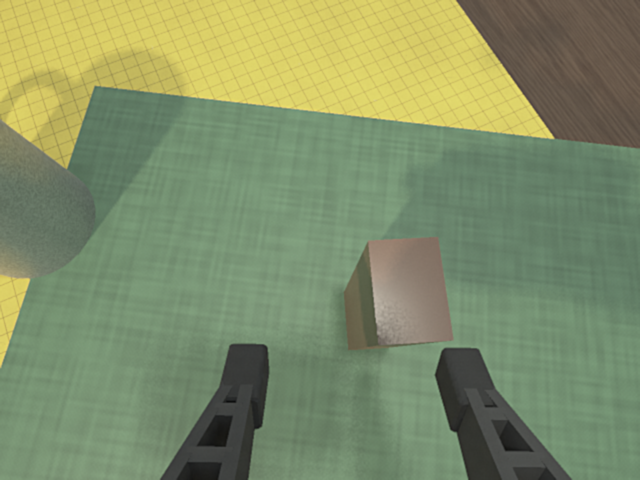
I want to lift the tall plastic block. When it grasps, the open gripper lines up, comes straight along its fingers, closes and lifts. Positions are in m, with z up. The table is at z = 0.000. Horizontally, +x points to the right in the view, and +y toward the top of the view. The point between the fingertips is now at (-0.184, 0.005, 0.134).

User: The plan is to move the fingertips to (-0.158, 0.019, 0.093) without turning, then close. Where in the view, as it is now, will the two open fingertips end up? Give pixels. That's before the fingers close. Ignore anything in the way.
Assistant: (354, 316) and (470, 318)

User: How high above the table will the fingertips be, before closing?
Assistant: 0.093 m

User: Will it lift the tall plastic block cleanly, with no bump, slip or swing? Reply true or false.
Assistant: true
